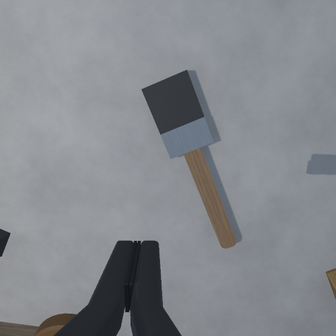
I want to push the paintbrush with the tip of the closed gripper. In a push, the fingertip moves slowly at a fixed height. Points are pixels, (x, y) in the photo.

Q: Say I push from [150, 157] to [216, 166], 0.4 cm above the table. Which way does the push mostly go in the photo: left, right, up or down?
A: right

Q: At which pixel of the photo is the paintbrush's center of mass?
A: [192, 152]

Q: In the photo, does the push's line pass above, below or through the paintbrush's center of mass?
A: Below it

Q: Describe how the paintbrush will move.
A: It slides, and turns counterclockwise by about 15° (seen from above).
